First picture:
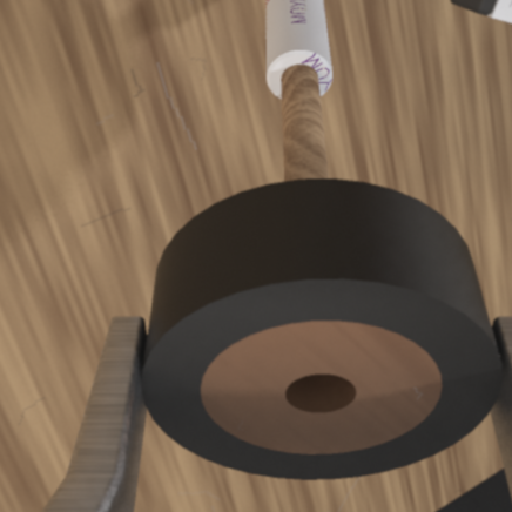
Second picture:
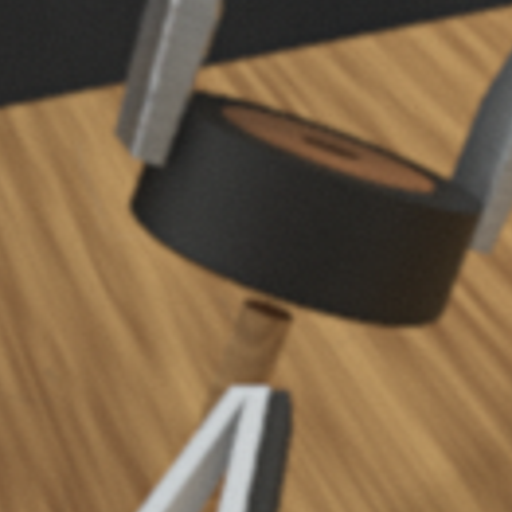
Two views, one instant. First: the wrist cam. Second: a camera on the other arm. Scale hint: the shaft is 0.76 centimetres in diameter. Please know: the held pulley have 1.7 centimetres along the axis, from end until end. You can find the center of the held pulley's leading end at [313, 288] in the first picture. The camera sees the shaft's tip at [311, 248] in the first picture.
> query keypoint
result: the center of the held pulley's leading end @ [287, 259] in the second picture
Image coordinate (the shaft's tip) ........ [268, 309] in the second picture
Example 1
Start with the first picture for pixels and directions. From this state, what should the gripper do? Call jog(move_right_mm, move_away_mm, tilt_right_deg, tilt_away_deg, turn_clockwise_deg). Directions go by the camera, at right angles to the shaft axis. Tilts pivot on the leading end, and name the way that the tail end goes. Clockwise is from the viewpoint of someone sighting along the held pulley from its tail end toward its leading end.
jog(0.0, 0.0, 0, 0, 0)
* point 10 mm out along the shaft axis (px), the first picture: [314, 301]
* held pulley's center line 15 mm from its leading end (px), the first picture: [319, 380]
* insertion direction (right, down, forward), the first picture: [0.00, -0.61, 0.79]
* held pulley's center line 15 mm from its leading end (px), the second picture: [324, 160]
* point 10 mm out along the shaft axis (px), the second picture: [293, 243]
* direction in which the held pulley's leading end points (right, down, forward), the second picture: [-0.36, 0.93, 0.07]
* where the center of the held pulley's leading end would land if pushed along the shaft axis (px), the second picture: [268, 309]
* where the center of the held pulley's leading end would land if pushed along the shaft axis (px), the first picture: [311, 248]
